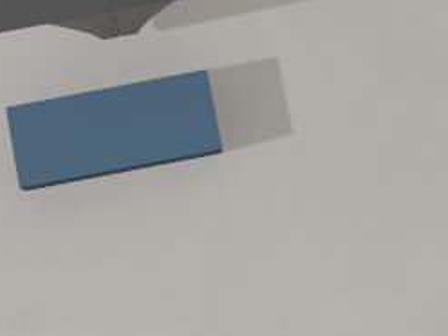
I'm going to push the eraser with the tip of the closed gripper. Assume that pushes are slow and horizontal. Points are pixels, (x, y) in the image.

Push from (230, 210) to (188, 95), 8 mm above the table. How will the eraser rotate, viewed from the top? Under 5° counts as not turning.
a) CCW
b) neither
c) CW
a

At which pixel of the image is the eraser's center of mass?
(115, 130)

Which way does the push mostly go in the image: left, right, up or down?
up
